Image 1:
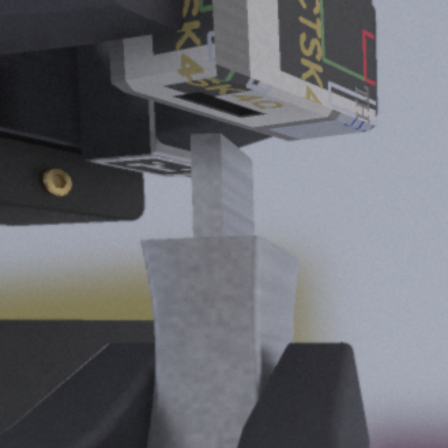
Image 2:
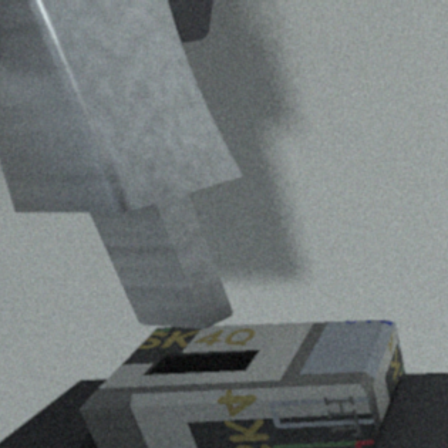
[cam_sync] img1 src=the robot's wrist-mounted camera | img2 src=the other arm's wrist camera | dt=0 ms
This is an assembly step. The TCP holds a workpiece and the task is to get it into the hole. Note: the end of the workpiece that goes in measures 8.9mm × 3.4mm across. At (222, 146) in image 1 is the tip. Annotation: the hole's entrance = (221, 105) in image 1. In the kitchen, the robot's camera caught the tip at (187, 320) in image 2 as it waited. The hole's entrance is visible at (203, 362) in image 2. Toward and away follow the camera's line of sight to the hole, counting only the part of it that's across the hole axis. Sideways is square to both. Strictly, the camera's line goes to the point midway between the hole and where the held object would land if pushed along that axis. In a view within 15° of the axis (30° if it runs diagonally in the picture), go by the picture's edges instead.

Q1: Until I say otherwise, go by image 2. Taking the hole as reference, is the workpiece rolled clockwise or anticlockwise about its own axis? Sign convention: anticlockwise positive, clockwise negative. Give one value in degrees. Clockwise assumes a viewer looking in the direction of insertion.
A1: -25
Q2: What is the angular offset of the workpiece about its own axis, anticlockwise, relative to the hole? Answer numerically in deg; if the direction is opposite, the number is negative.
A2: -25
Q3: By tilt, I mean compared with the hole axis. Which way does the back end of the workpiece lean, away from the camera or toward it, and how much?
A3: Away from the camera, 7 degrees.
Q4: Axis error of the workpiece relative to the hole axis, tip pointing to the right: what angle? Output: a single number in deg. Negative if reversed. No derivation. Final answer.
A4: 3
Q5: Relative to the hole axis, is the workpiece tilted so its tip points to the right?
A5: yes
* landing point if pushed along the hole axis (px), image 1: (221, 105)
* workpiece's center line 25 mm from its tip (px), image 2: (74, 49)
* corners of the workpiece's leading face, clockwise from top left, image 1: (192, 134), (220, 133), (250, 158), (224, 159)
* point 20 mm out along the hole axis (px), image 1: (229, 271)
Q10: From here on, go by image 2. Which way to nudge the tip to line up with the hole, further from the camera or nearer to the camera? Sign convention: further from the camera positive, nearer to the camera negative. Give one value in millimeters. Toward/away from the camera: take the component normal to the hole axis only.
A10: 0.0
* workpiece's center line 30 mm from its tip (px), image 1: (230, 392)
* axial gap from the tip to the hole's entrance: 4.9 mm
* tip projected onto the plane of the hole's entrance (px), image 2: (202, 362)
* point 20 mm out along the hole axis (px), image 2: (134, 170)
